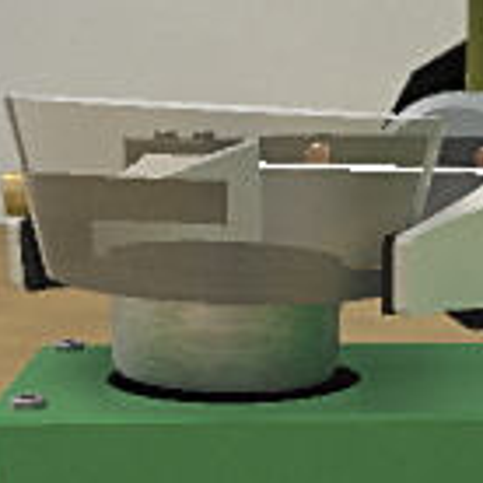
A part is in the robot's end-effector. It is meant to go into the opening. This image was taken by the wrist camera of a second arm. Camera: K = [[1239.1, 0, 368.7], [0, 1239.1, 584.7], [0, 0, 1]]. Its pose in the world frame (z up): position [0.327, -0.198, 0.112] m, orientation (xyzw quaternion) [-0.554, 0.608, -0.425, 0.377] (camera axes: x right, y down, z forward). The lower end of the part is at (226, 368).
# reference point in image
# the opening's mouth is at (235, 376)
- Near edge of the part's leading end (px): (226, 392)
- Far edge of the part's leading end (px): (225, 348)
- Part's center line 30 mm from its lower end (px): (227, 145)
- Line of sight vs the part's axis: 78 deg
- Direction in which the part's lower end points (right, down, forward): [-0.05, 0.93, 0.37]

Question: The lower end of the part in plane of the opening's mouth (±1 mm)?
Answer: Yes
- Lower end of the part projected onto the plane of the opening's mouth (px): (226, 373)
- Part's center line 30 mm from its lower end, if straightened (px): (219, 144)

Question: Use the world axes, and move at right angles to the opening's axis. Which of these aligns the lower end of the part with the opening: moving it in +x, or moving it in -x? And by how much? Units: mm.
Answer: Unclear from this view: probably between 8.0 mm -x and 3.0 mm +x. A closer look or another angle would help.

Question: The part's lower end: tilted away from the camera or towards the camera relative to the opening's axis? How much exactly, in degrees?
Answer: Away, 1 deg

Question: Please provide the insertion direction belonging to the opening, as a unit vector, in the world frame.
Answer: [0.00, 0.00, -1.00]

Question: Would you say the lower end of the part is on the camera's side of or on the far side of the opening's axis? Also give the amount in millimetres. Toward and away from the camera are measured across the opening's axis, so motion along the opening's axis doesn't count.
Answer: Unclear from this view: probably between 0.0 mm and 11.0 mm to the far side. I'd look again from closer, or from another side.

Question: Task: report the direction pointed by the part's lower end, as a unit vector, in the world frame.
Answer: [0.02, 0.04, -1.00]
